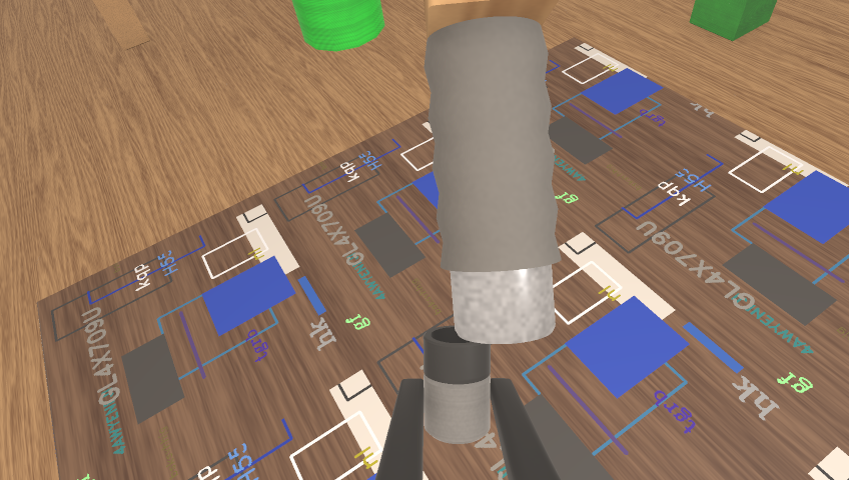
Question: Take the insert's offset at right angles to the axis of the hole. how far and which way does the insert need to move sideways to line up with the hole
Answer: 7.5 mm left
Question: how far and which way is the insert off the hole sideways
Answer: 7.5 mm right
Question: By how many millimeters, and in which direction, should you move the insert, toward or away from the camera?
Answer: 61.6 mm away from the camera
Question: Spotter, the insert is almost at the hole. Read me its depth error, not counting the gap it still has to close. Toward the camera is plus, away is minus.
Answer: +61.6 mm
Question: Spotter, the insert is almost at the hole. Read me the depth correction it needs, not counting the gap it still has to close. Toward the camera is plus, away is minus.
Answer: -61.6 mm
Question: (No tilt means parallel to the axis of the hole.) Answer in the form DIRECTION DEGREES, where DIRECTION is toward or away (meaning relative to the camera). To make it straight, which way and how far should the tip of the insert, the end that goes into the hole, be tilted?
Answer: away 2
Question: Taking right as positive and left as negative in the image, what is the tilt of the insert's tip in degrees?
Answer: 4°
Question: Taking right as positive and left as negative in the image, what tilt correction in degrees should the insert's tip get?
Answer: -4°
